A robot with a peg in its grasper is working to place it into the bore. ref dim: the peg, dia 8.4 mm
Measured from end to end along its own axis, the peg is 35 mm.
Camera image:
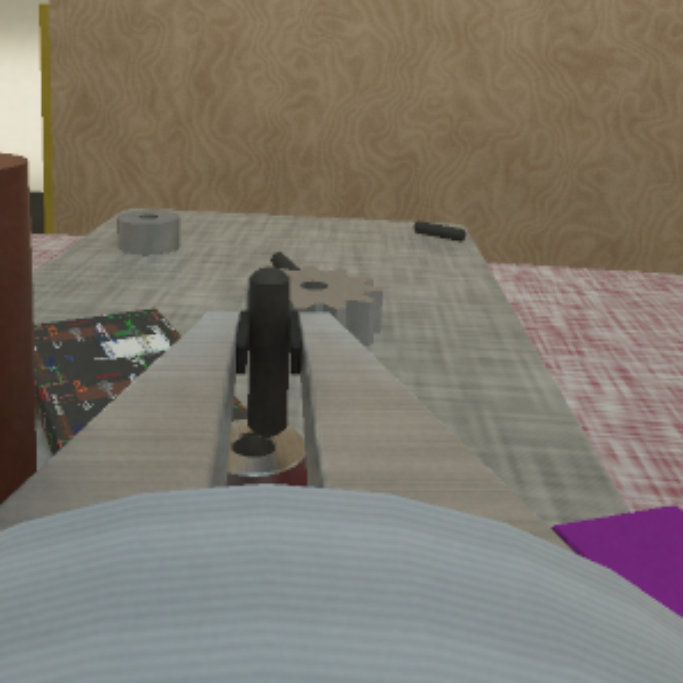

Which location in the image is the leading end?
[267, 430]

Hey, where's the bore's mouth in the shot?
[253, 444]

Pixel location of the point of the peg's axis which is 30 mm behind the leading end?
[269, 294]

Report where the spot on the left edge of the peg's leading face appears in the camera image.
[254, 430]

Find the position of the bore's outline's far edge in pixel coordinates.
[254, 433]

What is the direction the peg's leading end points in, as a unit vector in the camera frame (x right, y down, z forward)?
[-0.02, 0.99, 0.16]

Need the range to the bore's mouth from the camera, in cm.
17.0 cm

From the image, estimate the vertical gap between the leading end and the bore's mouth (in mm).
3.5 mm

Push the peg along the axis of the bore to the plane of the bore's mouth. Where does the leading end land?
[267, 446]

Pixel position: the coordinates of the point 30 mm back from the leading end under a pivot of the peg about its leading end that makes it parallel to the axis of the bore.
[270, 294]

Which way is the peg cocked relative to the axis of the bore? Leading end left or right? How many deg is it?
right, 1 degree

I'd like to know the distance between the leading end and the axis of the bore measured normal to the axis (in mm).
3.0 mm
